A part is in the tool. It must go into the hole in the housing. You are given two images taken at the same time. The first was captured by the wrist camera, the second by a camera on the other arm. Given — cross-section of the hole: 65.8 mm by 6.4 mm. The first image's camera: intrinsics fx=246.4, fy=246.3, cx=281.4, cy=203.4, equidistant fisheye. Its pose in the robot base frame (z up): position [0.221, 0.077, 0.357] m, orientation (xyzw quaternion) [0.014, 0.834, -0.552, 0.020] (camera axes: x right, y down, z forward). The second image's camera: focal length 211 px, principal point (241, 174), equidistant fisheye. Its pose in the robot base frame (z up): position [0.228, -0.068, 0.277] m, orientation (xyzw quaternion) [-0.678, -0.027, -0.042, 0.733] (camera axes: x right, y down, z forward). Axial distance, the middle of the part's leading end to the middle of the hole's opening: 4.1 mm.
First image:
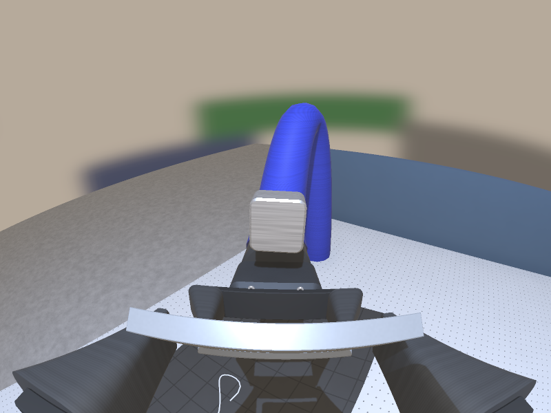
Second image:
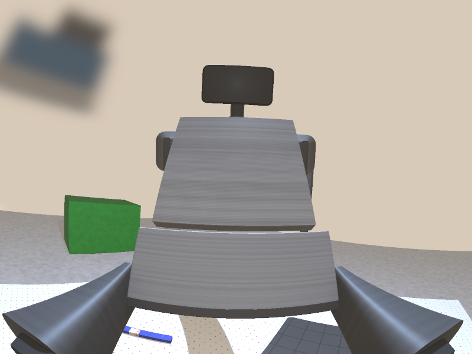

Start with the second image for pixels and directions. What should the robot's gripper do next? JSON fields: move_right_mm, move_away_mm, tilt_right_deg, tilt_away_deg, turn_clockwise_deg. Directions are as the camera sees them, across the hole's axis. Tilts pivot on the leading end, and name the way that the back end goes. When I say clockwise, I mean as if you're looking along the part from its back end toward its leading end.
{"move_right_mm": 0.0, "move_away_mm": -0.3, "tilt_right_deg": 0, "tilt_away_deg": 0, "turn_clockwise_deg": 0}
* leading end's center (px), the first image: (274, 346)
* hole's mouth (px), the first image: (274, 346)
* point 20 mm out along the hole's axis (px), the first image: (275, 344)
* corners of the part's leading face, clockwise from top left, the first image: (203, 335), (346, 338), (347, 349), (202, 347)
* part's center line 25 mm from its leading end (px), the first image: (274, 344)
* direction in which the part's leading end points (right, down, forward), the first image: [-0.03, 0.57, 0.82]
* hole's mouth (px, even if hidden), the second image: (233, 238)
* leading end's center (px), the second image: (233, 228)
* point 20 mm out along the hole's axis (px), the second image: (234, 193)
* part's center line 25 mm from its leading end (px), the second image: (235, 176)
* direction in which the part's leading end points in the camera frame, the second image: [0.00, 0.80, -0.59]
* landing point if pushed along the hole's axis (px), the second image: (233, 238)
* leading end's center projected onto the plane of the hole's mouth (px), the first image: (274, 346)
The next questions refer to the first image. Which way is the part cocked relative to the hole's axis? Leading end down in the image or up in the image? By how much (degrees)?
0 degrees
